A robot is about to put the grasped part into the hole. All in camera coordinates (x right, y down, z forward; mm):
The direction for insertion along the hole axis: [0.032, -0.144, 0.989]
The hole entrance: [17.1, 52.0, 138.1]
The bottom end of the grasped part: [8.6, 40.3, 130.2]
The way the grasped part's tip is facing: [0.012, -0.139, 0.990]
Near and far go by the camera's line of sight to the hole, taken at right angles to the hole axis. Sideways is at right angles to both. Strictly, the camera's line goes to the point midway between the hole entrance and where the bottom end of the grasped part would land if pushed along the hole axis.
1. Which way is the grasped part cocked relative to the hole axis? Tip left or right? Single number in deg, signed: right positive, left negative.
-1
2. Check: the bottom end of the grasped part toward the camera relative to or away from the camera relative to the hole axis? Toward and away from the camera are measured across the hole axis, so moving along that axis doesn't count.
toward
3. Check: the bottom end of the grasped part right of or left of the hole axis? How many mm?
left, 6.5 mm
